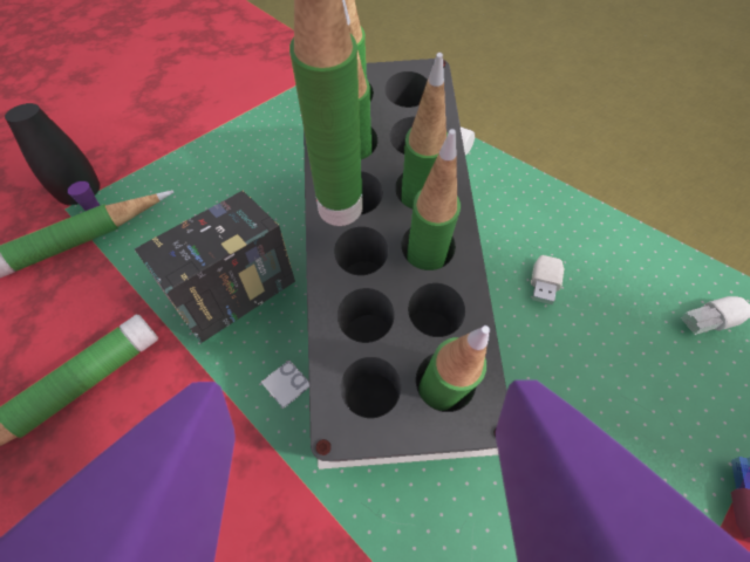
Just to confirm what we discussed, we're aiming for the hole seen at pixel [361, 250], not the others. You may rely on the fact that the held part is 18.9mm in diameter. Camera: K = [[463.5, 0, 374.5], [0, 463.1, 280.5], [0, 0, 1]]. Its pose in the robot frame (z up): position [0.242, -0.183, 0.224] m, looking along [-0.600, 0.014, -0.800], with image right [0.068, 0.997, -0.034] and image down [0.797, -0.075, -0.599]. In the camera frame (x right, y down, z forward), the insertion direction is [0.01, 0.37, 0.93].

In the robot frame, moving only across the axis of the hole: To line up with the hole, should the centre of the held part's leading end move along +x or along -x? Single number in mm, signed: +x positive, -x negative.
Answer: 8.4
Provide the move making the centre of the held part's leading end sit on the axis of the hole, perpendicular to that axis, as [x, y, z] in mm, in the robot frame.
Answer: [8.4, 7.4, -2.3]
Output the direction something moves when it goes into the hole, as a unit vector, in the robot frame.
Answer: [-0.27, 0.00, -0.96]
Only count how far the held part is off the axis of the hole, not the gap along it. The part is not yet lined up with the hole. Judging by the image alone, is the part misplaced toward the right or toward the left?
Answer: Toward the left
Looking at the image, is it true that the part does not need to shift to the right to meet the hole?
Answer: No
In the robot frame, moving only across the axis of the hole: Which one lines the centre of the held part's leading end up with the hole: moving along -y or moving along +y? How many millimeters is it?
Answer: +y, 7.4 mm
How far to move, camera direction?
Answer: 9.2 mm toward the camera.
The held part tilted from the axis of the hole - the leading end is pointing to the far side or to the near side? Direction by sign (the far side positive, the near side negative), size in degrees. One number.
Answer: -3
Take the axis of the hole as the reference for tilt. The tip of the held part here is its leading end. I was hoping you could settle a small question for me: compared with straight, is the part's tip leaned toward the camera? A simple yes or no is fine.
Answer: Yes
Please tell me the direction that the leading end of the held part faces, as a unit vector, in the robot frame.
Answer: [-0.21, -0.03, -0.98]
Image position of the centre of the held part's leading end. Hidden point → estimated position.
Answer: [340, 208]
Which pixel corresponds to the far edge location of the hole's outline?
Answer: [357, 226]
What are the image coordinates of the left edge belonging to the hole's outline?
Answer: [334, 254]
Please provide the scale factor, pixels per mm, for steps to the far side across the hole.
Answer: 1.9
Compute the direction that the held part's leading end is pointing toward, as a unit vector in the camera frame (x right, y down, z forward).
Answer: [-0.01, 0.42, 0.91]
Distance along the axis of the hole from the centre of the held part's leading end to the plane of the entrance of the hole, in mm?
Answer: 25.5 mm
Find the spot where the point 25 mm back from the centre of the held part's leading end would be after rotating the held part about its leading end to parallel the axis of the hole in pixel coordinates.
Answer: [334, 174]
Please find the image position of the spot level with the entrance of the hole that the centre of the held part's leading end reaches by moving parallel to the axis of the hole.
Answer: [344, 235]
